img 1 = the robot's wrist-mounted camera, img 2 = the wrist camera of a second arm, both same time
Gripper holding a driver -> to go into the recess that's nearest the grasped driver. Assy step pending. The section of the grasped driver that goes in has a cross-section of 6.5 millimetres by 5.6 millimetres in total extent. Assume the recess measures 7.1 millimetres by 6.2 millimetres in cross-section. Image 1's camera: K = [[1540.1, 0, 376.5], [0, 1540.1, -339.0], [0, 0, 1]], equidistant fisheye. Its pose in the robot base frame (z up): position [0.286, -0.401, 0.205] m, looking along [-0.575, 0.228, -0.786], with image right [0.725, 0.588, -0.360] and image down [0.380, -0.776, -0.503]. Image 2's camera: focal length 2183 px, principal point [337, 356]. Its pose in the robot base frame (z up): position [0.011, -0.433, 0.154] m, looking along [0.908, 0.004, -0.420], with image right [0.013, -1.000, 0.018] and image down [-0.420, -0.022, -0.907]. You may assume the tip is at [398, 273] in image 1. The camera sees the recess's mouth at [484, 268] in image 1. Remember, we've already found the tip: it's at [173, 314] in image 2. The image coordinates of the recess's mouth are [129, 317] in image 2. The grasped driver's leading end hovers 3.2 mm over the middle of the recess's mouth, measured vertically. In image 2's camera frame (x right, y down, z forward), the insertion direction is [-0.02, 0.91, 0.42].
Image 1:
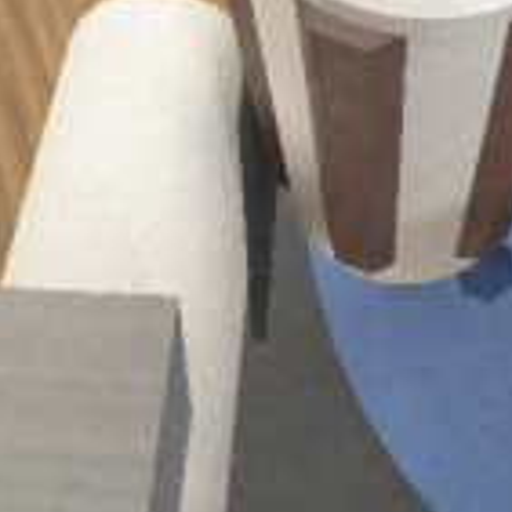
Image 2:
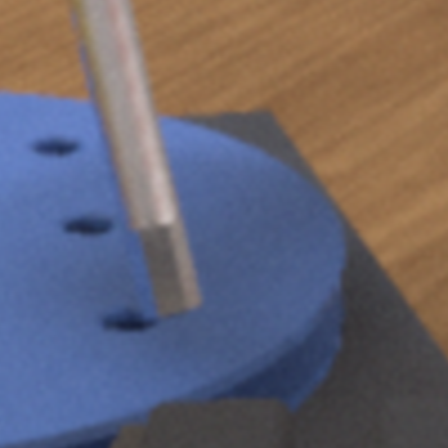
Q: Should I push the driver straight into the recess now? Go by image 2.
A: Not yet. Tilt the driver's back end 12° to the right and 17° toward the viewer, pivoting on its tip. Twist it 24° clockwise, as seen from its back end. Move the driver 4.8 mm to the left and 6.6 mm away from the viewer. Then push it straight in.
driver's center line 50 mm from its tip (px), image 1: [407, 141]
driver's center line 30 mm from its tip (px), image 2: [108, 41]
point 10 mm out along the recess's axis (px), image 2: [127, 234]
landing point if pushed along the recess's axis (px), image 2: [173, 341]
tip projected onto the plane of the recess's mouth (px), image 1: [409, 277]
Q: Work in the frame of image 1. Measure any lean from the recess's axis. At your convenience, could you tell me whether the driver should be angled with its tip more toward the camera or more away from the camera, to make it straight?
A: Toward
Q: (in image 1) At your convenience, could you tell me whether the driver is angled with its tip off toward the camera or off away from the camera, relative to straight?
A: Away
